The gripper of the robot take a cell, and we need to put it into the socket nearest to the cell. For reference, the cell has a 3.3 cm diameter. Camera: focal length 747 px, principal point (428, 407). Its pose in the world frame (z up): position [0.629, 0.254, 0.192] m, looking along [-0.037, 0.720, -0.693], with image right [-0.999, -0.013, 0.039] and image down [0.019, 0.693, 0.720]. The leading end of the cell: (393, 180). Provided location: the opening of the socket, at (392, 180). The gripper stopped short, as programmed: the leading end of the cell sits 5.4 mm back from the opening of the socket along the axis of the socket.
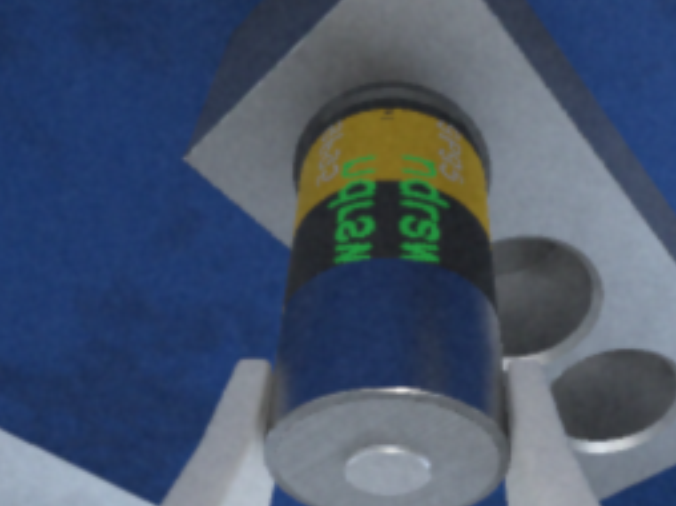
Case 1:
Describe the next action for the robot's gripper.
Tilt the cell's tail end 8 degrees toward the viewer, pivoting on its tip. Shift the cell 3.1 mm away from the viewer. Then guide it straight in.
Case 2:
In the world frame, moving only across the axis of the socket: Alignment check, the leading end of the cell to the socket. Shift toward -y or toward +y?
+y
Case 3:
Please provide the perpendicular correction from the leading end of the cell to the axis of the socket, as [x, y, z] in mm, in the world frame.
[0.2, 3.1, 0.0]
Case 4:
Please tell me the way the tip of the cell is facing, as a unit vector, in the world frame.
[-0.02, -0.13, -0.99]
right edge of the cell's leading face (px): (484, 181)
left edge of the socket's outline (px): (304, 180)
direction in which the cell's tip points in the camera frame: [-0.01, -0.81, 0.59]
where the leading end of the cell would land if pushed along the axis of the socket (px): (393, 165)
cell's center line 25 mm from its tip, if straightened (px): (394, 260)
